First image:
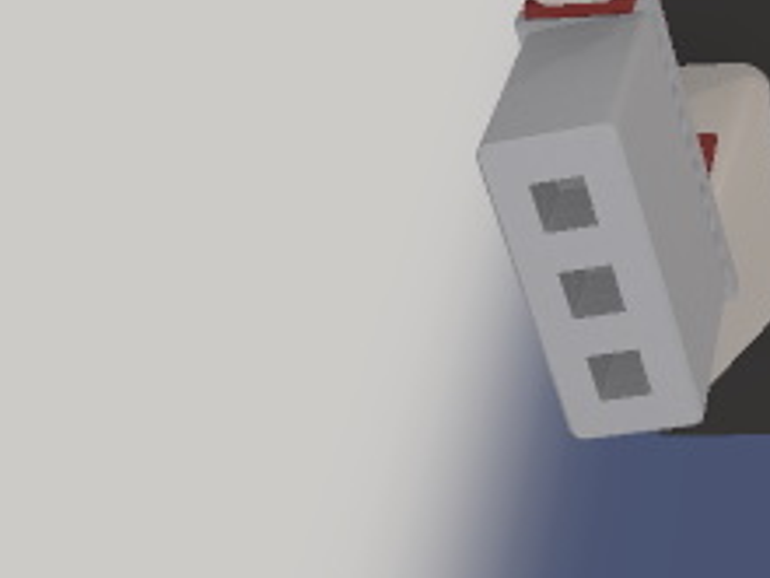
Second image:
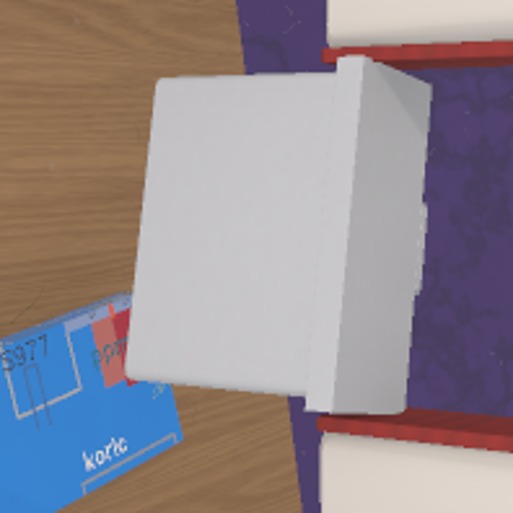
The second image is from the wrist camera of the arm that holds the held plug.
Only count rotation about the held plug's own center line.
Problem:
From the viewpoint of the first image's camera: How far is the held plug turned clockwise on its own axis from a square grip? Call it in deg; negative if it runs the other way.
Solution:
-8
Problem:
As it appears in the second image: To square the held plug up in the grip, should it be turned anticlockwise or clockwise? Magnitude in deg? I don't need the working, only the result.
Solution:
8° anticlockwise
